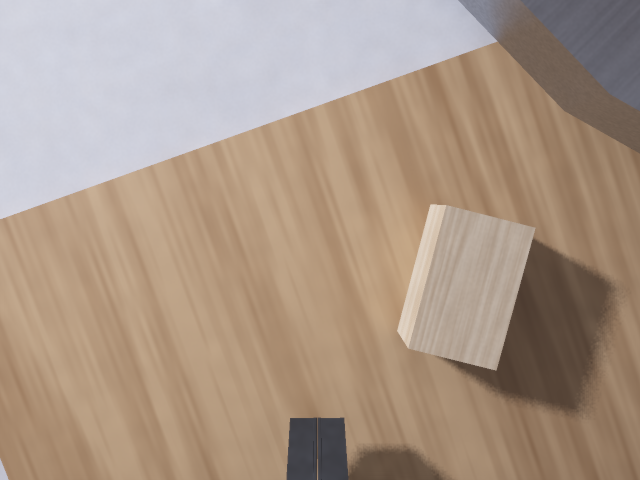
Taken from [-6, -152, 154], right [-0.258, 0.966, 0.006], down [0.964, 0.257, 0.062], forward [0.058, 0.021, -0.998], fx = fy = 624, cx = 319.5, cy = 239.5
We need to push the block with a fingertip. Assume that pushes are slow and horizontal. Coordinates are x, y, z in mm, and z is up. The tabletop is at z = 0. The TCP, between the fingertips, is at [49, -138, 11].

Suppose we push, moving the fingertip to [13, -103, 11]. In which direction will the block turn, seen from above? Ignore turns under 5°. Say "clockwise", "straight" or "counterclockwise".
counterclockwise
